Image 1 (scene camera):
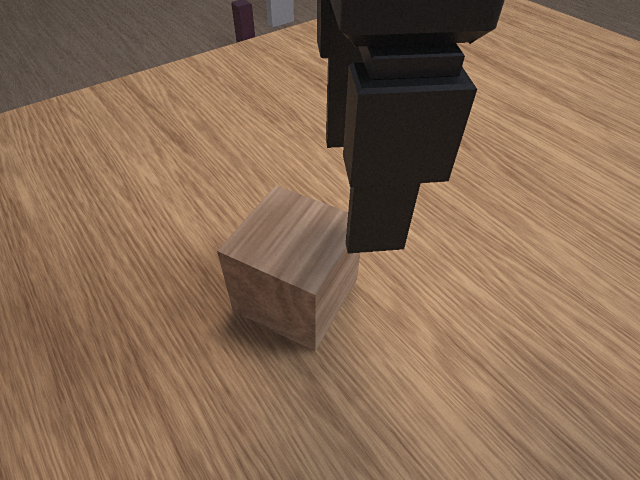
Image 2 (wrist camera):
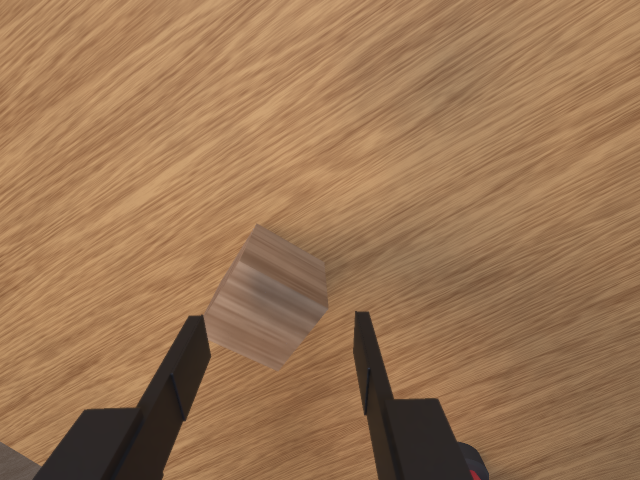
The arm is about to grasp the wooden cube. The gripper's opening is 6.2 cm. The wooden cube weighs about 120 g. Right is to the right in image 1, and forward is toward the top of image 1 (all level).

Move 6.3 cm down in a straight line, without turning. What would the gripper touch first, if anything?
The wooden cube
